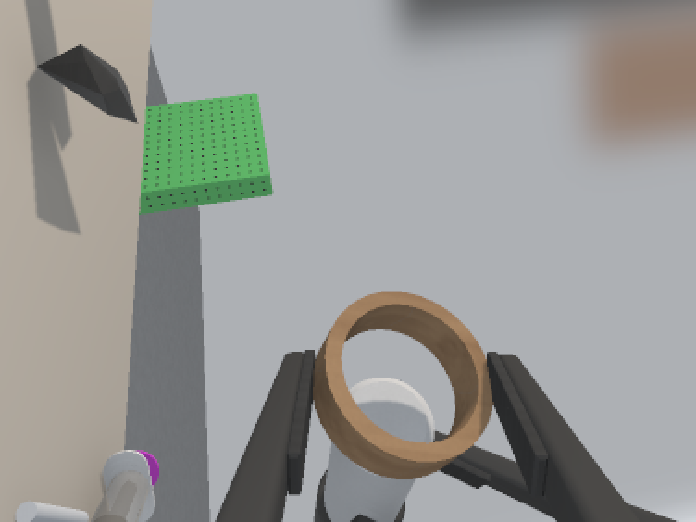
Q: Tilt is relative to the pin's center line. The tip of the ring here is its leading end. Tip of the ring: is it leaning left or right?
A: Left.
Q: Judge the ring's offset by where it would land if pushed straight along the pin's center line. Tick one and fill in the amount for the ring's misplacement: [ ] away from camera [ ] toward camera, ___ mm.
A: Away from camera, 1.9 mm
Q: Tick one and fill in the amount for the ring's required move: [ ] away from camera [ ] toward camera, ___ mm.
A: Toward camera, 1.9 mm
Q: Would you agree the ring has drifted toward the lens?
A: No
